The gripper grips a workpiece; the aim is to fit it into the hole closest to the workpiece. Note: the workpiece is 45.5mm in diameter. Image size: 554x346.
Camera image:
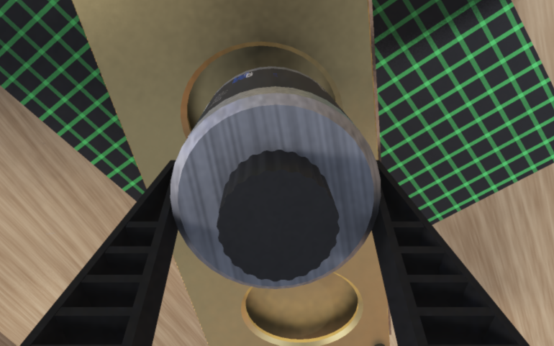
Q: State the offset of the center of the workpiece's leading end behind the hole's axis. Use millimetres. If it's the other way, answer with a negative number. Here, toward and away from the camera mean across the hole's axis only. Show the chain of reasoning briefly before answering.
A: Leading end at (271,135), hole at (261,120)
Gap along the axis ≈ 17.3 mm
Pushed straight in, it lands at (272,111)
Its miss has a component of 9.1 px toward the viewer
Scale that way ≈ 2.43 px/mm
Offset = 9.1 / 2.43 = 3.7 mm
=> -3.7

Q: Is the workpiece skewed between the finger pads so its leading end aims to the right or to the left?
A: Left

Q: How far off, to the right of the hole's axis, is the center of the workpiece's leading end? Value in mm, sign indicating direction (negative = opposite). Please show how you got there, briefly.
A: Leading end at (271,135), hole at (261,120)
Gap along the axis ≈ 17.3 mm
Pushed straight in, it lands at (272,111)
Its miss has a component of 9.7 px to the right
Scale that way ≈ 2.76 px/mm
Offset = 9.7 / 2.76 = 3.5 mm
=> +3.5

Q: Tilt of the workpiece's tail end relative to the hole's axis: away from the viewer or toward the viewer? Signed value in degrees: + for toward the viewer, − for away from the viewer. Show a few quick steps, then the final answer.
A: If it were straight, the workpiece would be seen about 31° from end-on
It's seen about 15° from end-on
Its tail end leans 31 - 15 = 16° toward the viewer, so its leading end points away from the viewer
=> +16

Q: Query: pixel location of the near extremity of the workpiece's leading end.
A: (273,72)

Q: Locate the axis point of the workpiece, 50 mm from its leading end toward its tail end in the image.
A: (276,197)

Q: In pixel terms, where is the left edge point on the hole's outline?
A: (186,117)

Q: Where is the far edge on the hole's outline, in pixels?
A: (260,181)

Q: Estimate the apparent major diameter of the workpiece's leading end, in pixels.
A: 127 px

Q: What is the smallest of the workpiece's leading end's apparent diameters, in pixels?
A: 121 px

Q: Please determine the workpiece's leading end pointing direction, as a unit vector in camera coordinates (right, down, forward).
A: [-0.03, -0.25, 0.97]

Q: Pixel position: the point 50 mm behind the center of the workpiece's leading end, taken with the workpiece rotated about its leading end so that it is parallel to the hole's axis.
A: (270,247)
